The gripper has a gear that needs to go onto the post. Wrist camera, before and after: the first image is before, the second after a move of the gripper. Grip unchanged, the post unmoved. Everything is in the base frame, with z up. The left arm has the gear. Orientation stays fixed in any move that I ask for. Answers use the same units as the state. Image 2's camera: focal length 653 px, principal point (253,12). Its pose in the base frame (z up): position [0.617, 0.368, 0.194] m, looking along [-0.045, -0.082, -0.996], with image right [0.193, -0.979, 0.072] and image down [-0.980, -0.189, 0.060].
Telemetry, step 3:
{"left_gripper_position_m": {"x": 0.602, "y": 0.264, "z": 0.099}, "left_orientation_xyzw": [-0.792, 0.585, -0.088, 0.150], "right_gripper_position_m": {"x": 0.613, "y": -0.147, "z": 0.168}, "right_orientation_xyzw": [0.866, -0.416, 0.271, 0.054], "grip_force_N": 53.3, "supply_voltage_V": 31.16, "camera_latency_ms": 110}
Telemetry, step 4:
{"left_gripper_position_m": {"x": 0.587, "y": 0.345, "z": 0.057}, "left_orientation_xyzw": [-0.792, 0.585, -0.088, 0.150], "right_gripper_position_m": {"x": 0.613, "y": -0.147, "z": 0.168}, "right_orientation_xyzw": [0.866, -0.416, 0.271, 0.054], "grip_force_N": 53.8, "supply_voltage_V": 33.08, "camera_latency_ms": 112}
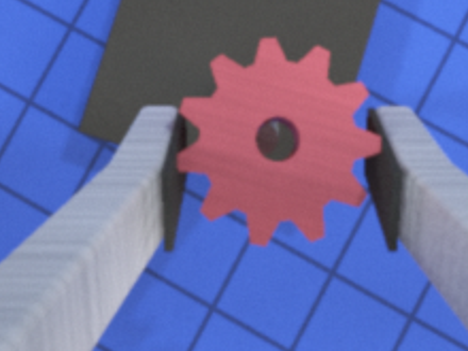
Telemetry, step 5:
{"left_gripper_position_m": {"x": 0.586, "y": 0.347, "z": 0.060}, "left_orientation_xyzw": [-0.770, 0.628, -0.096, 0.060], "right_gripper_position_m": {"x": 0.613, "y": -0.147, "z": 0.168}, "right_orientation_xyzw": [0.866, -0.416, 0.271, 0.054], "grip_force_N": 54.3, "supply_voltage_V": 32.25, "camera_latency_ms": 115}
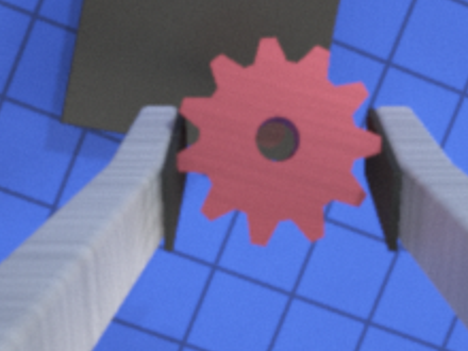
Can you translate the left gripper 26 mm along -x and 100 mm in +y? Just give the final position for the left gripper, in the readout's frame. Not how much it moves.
{"x": 0.560, "y": 0.447, "z": 0.060}
